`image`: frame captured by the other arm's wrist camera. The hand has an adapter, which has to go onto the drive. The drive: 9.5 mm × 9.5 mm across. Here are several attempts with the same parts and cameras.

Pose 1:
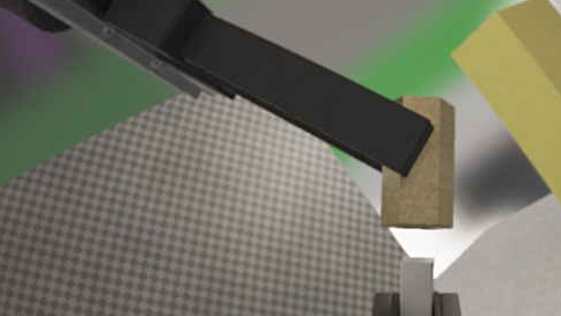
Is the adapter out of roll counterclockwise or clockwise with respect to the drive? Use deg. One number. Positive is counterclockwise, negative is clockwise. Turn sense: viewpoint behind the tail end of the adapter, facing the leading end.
-21

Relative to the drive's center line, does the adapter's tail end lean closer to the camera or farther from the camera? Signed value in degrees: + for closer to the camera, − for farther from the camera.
-12
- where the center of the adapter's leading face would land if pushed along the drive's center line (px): (416, 258)

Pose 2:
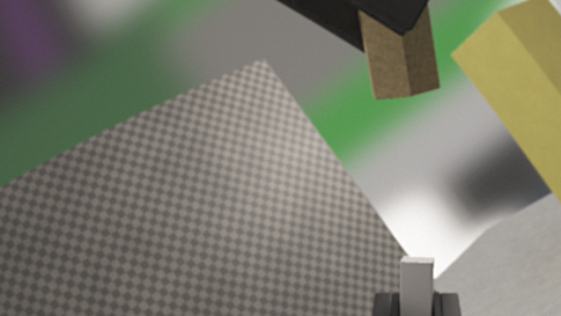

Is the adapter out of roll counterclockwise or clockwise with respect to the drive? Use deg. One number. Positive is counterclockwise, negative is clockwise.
15

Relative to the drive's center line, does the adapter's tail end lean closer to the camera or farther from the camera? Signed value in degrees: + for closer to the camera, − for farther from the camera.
16
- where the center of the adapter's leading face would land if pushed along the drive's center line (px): (402, 258)

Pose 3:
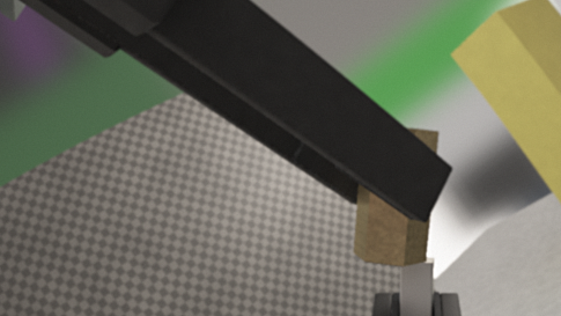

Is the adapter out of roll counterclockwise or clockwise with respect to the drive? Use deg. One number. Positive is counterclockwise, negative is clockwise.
30

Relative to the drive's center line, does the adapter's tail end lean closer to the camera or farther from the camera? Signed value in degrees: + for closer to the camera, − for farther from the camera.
2
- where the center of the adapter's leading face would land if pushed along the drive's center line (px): (389, 261)
